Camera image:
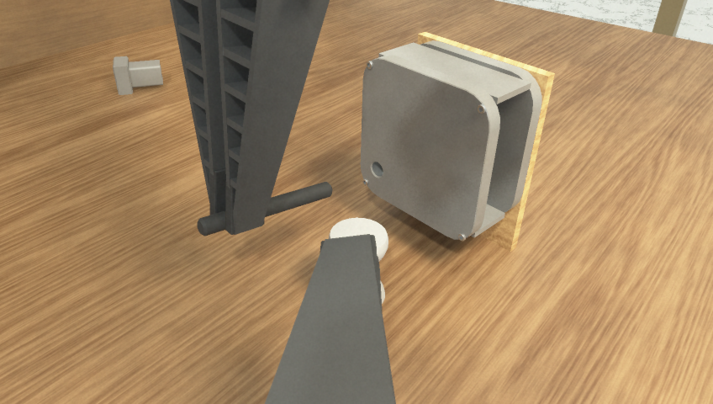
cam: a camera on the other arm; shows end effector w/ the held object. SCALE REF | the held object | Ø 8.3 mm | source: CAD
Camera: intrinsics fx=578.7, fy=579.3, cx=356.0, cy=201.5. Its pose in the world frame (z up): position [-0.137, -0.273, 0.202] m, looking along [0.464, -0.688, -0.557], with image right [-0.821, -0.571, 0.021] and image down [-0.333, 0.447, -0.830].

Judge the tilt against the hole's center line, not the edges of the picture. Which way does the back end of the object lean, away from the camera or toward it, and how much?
Toward the camera, 3 degrees.
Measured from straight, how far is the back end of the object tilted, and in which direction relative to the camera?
3°, toward the camera
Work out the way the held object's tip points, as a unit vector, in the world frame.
[-0.23, -0.96, -0.13]
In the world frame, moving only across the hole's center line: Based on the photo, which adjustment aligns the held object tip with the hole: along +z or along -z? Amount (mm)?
0.0 mm
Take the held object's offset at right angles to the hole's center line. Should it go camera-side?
Yes.
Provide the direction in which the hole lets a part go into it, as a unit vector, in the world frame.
[-0.20, -0.98, 0.00]
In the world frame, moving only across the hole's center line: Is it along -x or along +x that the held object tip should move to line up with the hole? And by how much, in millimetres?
2.7 mm -x
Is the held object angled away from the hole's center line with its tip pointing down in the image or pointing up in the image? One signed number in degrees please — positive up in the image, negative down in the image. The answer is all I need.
-7
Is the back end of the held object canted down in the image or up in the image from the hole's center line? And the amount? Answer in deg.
7° up
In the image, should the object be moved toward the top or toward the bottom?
Bottom
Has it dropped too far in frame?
No
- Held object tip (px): [328, 188]
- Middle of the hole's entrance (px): [376, 169]
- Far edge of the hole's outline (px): [372, 171]
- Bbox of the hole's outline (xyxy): [371, 162, 382, 176]
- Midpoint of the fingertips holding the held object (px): [237, 220]
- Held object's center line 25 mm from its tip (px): [289, 200]
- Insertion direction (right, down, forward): [0.73, -0.37, 0.58]
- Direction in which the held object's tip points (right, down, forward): [0.74, -0.25, 0.63]
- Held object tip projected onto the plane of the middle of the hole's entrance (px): [373, 167]
